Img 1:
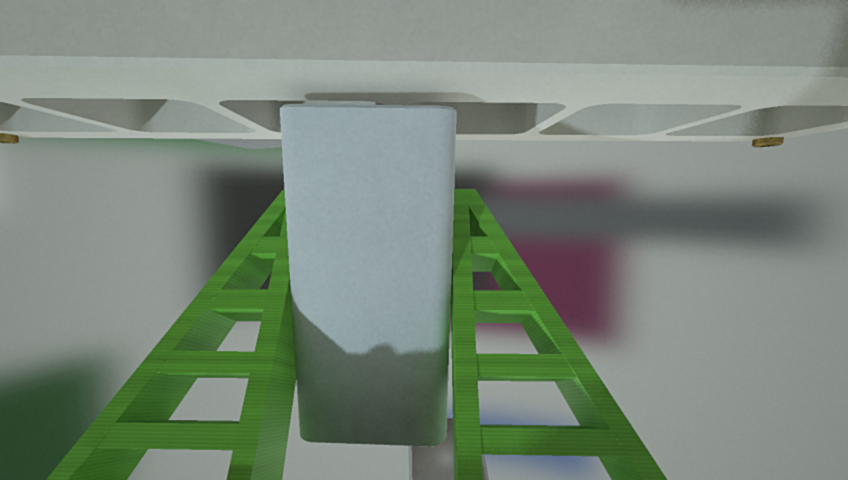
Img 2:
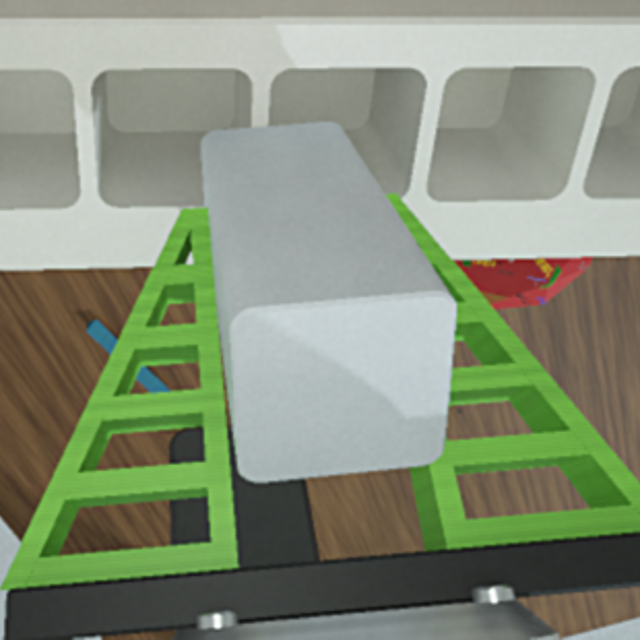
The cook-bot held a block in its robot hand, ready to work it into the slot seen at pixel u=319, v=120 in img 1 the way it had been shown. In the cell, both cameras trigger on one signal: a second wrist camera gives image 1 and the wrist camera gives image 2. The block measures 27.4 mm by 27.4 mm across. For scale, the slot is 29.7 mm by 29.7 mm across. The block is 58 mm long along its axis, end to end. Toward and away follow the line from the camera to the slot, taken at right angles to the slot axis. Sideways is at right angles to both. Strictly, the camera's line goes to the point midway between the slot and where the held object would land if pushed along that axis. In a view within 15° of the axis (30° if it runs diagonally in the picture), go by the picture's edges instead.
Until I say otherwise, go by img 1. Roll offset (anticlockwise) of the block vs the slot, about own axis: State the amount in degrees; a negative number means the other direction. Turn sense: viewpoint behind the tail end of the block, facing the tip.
4

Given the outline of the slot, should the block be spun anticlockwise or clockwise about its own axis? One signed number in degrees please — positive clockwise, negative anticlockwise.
4

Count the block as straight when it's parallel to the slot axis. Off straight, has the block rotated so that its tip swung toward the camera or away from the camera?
Toward the camera

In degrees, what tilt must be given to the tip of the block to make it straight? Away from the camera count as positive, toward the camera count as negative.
+5°

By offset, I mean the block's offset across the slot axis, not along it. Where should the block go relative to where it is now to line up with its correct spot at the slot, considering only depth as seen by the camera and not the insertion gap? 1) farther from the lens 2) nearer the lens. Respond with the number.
1

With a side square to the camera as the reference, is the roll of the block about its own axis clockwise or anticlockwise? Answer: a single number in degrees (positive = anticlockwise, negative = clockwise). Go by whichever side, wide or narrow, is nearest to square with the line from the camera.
9

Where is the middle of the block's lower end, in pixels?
(378, 117)

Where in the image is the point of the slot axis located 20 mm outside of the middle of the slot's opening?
(322, 215)

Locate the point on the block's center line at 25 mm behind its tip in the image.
(380, 249)

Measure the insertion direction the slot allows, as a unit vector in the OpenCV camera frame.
[0.00, -0.99, -0.10]

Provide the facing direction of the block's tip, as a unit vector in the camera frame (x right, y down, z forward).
[0.01, -0.98, -0.20]

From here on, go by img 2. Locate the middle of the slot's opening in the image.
(343, 139)

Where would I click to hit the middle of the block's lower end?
(273, 189)

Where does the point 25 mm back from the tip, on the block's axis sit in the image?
(296, 255)

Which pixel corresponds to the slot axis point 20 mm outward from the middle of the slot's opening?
(368, 193)

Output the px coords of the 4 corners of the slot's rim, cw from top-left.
(271, 67), (430, 67), (407, 203), (263, 205)

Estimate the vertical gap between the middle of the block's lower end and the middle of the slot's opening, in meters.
0.002

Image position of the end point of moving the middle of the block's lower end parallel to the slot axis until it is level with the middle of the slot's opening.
(272, 185)

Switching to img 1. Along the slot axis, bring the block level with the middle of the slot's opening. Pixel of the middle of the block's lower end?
(378, 108)
